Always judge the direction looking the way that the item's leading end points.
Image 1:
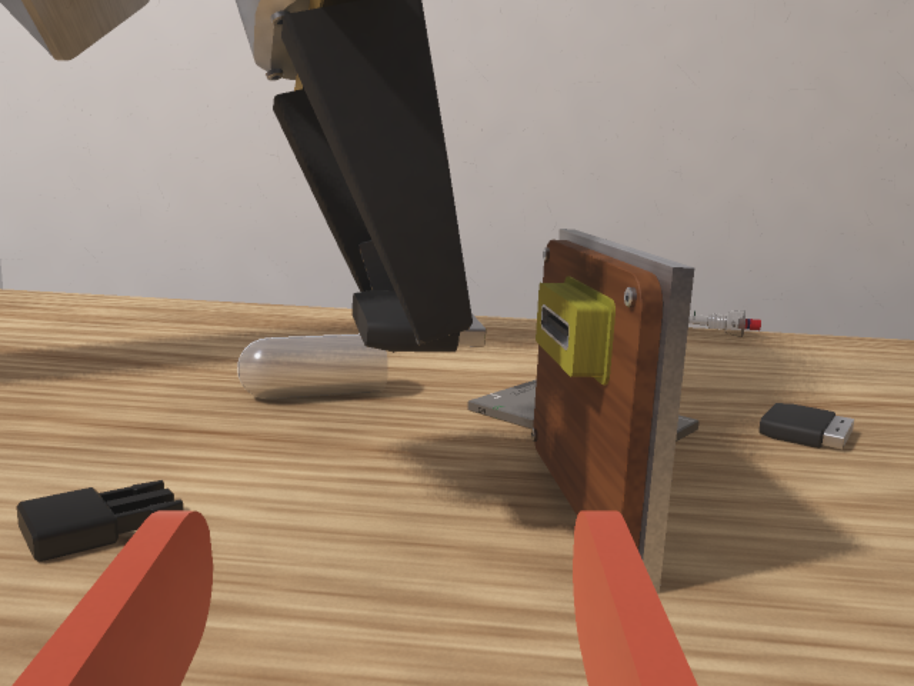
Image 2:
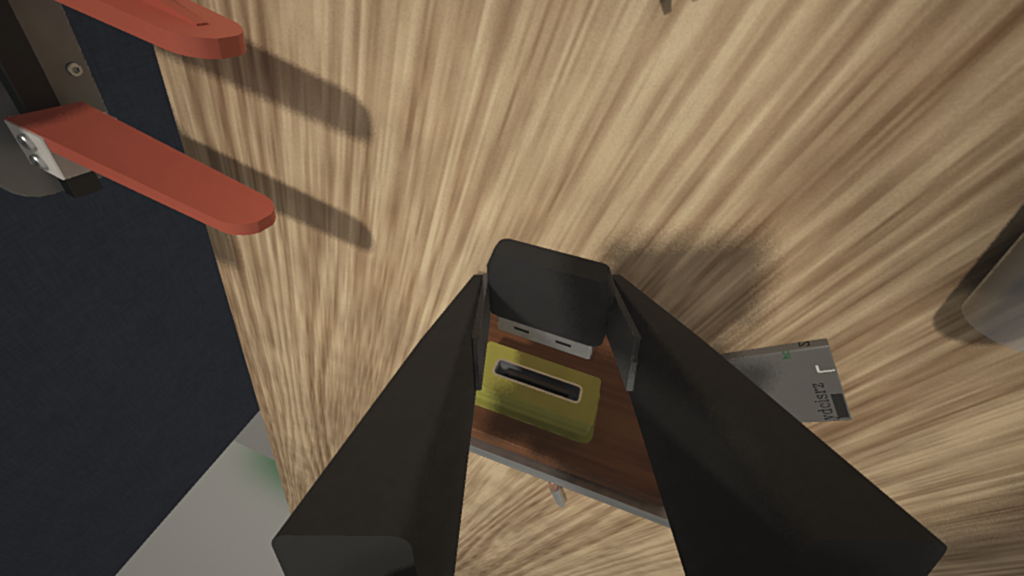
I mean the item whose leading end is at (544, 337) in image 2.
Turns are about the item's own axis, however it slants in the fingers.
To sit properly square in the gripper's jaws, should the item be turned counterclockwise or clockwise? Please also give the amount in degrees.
23.3° counterclockwise
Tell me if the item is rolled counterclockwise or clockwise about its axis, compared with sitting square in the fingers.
clockwise
